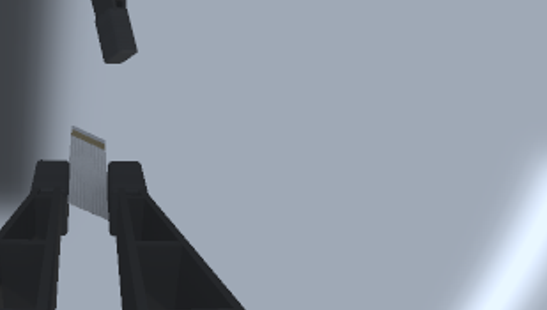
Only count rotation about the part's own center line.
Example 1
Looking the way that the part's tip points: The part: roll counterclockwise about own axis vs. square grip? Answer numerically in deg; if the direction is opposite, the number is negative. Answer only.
-26

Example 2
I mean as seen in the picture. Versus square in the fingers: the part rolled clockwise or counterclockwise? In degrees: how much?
clockwise, 26 degrees

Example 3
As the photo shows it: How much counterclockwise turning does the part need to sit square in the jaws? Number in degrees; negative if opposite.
26

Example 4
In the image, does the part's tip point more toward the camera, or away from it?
away

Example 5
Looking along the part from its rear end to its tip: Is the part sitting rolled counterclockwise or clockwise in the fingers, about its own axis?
clockwise
